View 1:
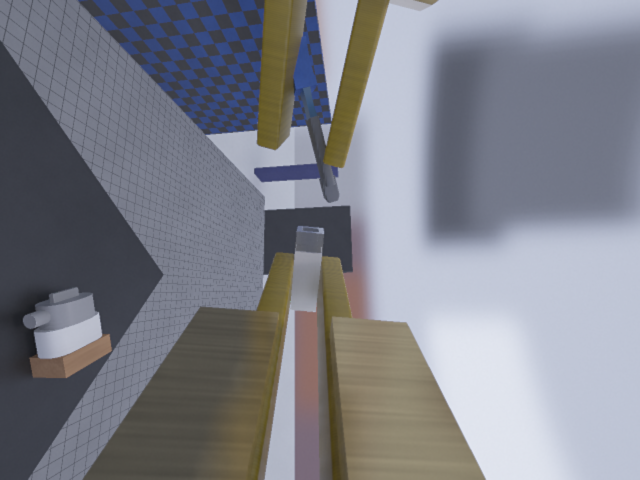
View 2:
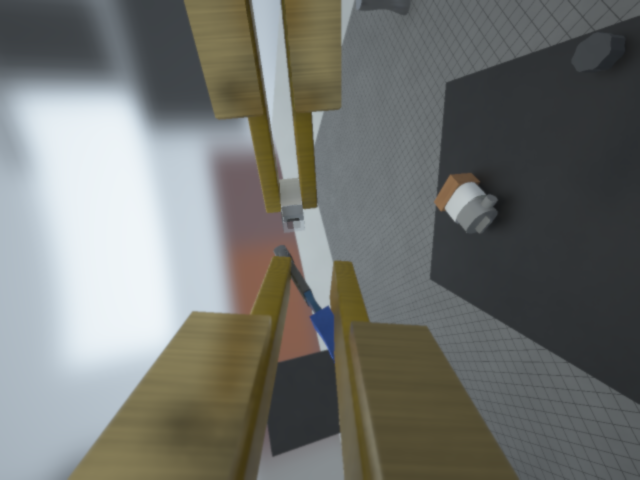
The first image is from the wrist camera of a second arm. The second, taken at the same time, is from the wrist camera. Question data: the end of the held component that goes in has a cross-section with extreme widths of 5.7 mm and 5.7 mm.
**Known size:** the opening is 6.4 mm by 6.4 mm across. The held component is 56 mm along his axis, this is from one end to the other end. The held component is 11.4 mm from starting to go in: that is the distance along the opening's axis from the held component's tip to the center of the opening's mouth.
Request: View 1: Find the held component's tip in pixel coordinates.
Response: (332, 201)
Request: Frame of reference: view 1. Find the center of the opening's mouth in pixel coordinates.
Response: (310, 229)
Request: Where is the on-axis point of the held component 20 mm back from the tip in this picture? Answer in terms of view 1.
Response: (319, 150)
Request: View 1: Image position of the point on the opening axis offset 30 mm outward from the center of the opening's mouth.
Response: (318, 149)
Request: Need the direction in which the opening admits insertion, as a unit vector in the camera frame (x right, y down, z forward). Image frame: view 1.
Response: [-0.10, 0.96, 0.25]
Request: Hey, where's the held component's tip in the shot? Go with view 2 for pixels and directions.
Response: (279, 249)
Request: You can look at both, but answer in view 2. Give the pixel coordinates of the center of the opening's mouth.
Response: (293, 223)
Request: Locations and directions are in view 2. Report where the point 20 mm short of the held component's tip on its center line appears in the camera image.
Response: (297, 278)
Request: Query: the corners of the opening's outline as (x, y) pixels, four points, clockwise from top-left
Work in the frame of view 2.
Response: (286, 219), (299, 217), (300, 227), (287, 229)
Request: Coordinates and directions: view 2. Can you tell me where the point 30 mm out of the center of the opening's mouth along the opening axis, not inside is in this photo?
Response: (298, 271)
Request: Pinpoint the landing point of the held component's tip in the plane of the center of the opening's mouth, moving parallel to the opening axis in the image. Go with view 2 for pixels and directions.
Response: (278, 232)
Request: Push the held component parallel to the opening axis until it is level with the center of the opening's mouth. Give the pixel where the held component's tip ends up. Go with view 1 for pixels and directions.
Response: (329, 229)
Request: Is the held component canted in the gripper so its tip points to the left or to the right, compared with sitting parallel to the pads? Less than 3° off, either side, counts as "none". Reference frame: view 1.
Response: right
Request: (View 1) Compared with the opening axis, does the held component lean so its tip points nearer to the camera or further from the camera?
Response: further
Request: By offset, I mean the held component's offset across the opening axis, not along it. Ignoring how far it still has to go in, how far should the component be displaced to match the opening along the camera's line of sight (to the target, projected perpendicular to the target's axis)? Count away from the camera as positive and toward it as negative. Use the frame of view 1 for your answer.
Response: -5.0 mm
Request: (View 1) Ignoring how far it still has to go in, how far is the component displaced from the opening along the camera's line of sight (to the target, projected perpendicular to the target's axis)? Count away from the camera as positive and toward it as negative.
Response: +5.0 mm
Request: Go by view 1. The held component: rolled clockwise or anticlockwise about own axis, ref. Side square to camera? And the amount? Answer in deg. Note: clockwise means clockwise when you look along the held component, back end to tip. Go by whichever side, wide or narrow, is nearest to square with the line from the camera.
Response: Can't tell exactly from this view: somewhere between 1.0° clockwise and 32.0° anticlockwise. A closer look or another angle would help.
